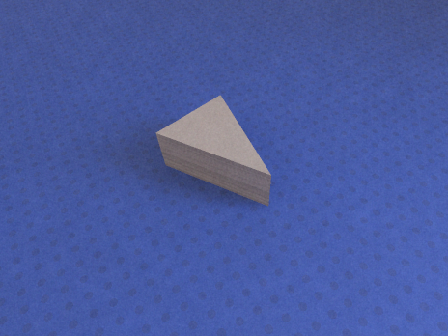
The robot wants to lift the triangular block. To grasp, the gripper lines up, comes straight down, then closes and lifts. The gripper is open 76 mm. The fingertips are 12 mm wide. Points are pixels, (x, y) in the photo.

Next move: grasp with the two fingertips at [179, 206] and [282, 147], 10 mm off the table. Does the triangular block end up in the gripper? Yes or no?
Yes
